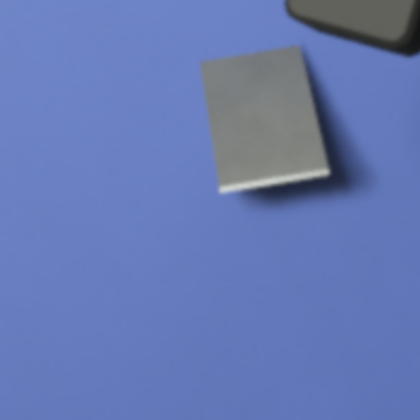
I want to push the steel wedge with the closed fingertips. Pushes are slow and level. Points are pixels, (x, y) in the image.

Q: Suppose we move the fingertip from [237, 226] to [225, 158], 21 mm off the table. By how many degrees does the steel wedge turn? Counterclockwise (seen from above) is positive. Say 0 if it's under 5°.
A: -32
